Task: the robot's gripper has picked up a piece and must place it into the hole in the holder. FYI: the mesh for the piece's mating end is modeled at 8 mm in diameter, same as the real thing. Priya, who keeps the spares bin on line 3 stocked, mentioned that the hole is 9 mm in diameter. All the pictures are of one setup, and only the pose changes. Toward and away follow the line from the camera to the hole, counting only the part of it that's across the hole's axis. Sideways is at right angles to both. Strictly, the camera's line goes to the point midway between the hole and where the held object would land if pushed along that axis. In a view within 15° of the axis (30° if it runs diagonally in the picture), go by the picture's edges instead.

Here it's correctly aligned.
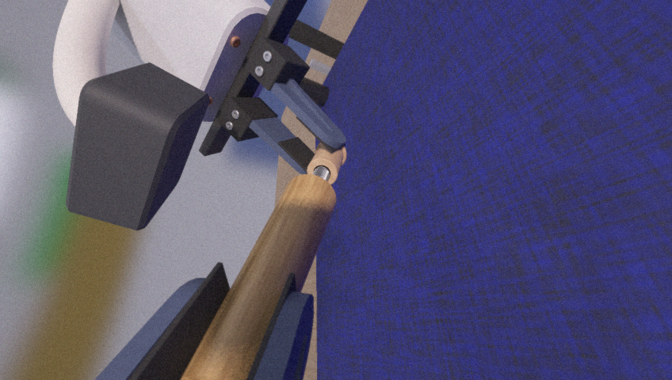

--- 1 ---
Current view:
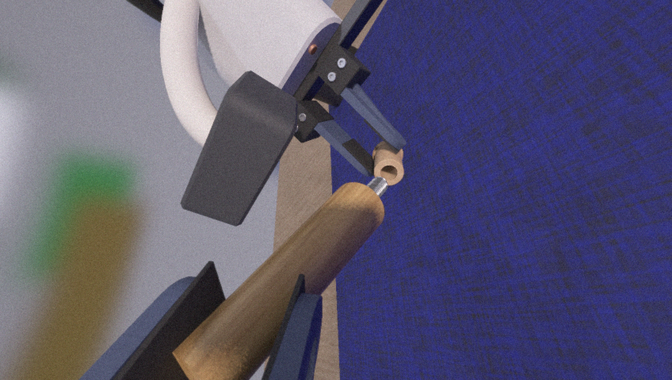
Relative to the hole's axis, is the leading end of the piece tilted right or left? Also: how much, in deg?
right, 21 deg
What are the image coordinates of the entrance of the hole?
(388, 173)
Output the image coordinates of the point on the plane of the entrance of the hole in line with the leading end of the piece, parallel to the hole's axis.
(380, 169)
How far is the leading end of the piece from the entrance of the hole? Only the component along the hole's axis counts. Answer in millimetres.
16.3 mm
